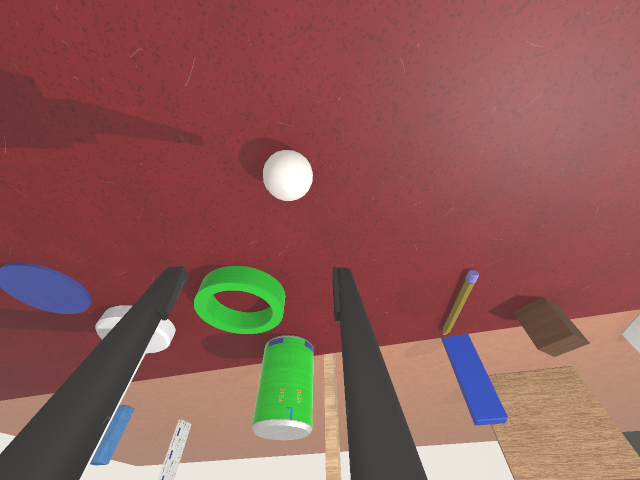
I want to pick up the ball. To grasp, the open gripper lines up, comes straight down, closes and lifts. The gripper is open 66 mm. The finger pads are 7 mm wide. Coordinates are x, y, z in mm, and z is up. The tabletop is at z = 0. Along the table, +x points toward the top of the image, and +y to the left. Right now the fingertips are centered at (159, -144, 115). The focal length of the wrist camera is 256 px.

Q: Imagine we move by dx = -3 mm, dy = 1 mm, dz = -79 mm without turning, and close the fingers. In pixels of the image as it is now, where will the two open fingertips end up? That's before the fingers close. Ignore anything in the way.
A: (231, 189) and (326, 190)

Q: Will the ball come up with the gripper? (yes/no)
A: no
